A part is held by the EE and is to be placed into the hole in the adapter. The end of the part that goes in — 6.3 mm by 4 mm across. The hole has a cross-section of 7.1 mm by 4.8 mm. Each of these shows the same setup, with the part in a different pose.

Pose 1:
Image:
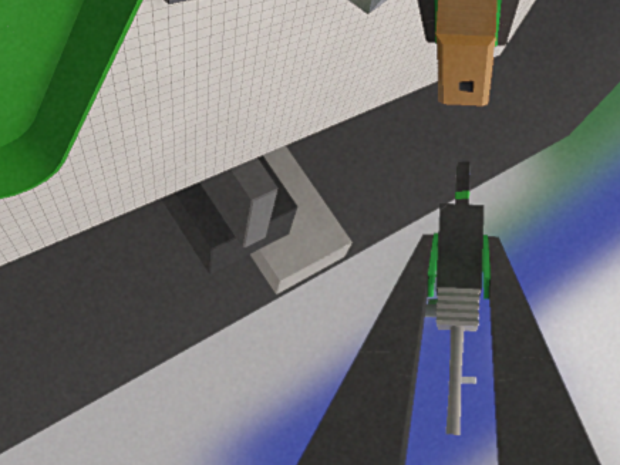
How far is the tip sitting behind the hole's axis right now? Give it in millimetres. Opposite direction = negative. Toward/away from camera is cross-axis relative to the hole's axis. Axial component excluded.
-1.1
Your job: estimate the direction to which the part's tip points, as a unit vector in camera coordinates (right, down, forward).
[0.04, -0.97, 0.26]
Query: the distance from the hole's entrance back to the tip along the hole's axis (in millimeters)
26.4 mm

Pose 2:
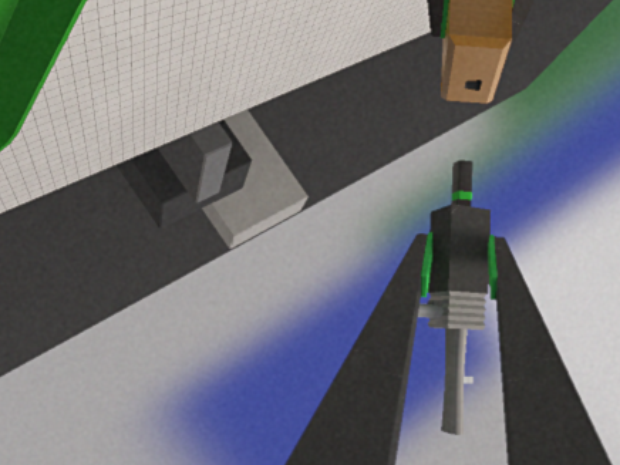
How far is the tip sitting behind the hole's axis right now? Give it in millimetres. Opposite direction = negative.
2.3
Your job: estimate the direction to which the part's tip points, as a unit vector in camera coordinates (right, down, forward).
[0.04, -0.99, 0.15]
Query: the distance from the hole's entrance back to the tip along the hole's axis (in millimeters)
23.0 mm

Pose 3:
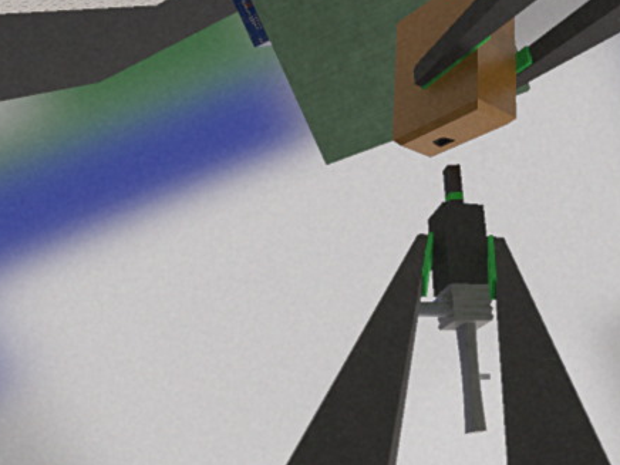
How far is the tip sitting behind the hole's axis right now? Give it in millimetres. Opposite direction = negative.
-2.8
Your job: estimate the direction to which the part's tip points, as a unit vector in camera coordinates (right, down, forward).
[-0.09, -0.93, 0.35]
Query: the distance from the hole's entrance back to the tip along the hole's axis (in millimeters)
9.8 mm

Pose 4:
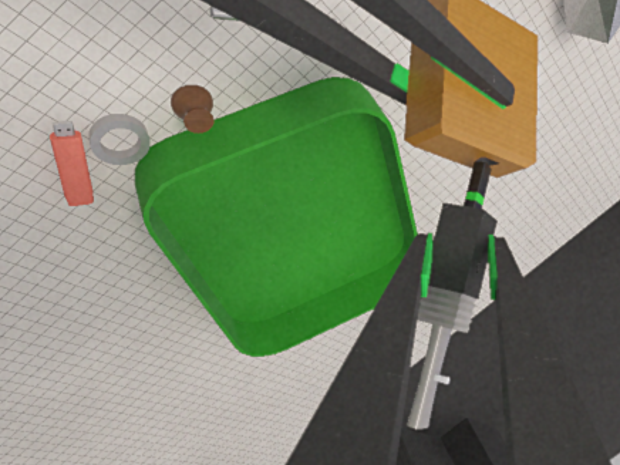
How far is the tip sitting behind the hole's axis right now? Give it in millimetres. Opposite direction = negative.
-0.9
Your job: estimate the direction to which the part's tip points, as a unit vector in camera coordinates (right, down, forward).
[0.24, -0.96, 0.12]
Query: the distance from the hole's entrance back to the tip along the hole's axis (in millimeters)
1.2 mm

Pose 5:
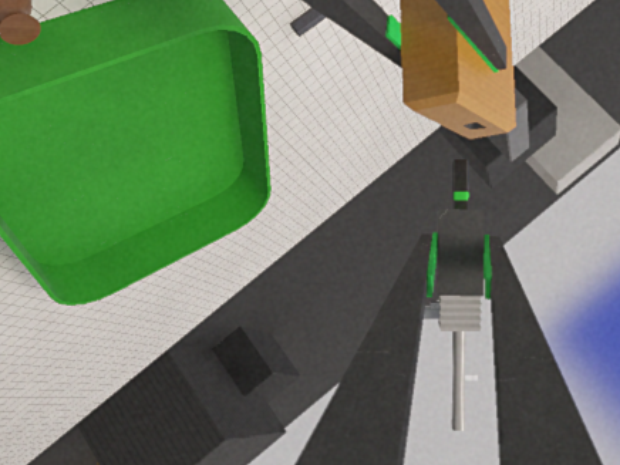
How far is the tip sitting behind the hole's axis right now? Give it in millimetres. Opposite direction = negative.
1.7
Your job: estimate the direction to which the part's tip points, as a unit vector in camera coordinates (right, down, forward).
[0.01, -1.00, 0.00]
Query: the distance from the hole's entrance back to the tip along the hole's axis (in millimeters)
9.1 mm

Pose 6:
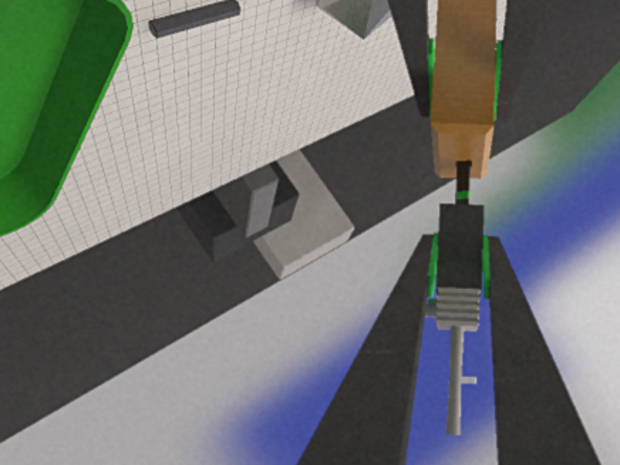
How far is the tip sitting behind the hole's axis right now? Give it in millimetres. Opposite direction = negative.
0.0
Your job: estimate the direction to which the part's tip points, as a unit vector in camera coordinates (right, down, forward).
[0.04, -0.97, 0.26]
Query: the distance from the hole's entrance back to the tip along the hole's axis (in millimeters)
0.1 mm

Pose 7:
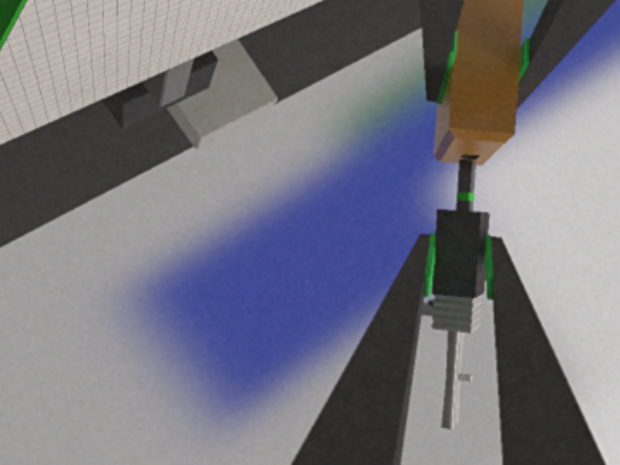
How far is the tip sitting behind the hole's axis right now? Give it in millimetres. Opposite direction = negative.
3.2
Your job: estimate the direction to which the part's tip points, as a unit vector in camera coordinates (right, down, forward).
[0.07, -1.00, -0.04]
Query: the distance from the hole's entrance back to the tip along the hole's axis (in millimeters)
0.4 mm

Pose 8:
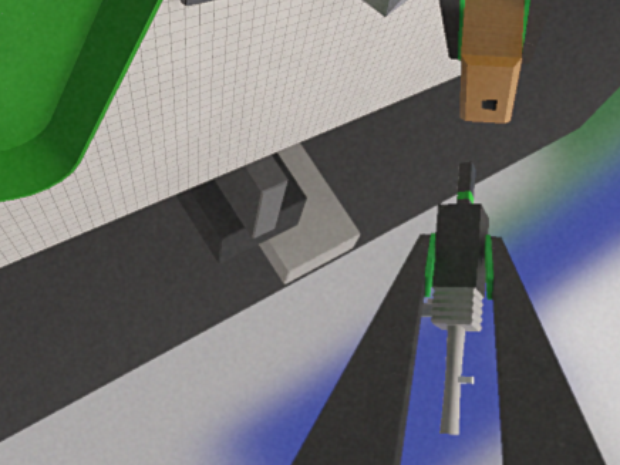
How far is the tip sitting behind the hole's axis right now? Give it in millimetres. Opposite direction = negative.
-0.3
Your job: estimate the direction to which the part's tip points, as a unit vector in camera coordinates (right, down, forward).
[0.07, -0.96, 0.28]
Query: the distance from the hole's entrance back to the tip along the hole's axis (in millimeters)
20.2 mm
